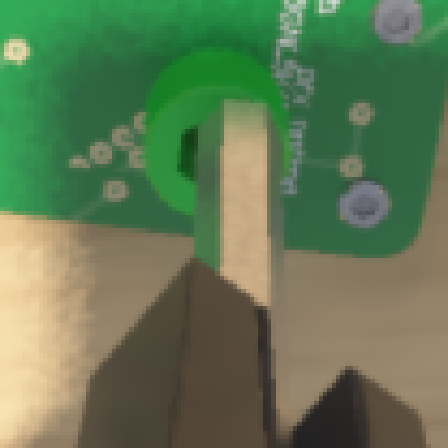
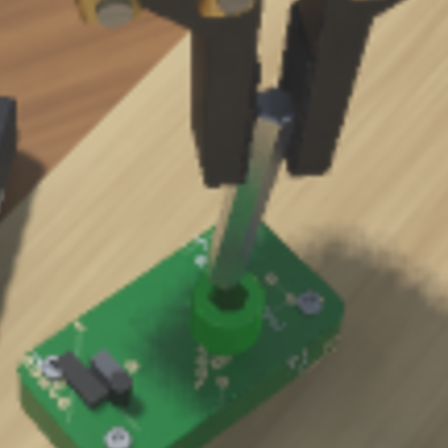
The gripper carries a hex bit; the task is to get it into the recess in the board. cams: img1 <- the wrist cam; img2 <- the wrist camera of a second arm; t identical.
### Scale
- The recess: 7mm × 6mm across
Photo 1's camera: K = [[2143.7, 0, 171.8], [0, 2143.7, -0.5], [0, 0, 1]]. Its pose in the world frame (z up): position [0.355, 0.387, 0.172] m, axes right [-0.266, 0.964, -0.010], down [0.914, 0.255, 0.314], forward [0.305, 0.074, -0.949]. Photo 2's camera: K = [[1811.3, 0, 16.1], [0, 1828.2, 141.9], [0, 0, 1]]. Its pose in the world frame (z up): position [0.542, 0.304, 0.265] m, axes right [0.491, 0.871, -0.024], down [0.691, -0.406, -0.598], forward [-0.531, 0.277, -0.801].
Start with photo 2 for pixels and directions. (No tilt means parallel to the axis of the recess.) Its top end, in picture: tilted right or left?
right
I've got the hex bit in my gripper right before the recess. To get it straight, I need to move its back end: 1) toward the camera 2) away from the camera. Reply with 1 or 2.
2
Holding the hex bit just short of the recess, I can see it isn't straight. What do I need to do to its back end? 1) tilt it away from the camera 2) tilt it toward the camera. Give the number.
1
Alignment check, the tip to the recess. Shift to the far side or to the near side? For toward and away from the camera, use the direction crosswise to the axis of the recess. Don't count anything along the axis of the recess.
near side
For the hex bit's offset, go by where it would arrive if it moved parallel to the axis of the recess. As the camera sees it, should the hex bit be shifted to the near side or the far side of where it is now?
the near side
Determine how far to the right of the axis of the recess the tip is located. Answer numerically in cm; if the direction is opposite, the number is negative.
-0.13
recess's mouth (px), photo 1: [216, 155]
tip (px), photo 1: [239, 131]
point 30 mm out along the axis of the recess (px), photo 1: [221, 327]
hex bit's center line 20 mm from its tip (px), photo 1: [239, 266]
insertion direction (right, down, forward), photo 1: [0.01, -0.31, 0.95]
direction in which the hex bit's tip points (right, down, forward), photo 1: [0.03, -0.42, 0.90]
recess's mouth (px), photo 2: [228, 295]
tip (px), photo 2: [223, 273]
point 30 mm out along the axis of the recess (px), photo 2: [242, 188]
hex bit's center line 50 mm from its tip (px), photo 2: [274, 110]
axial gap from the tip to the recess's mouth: 0.17 cm
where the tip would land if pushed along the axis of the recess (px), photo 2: [222, 278]
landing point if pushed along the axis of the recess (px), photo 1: [239, 123]
